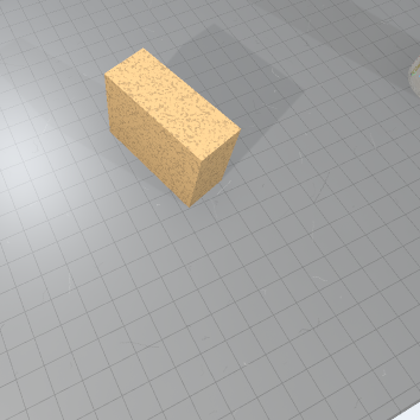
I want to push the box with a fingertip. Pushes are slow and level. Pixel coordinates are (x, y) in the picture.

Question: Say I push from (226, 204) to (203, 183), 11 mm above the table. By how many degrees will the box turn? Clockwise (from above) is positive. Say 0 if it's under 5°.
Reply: 0
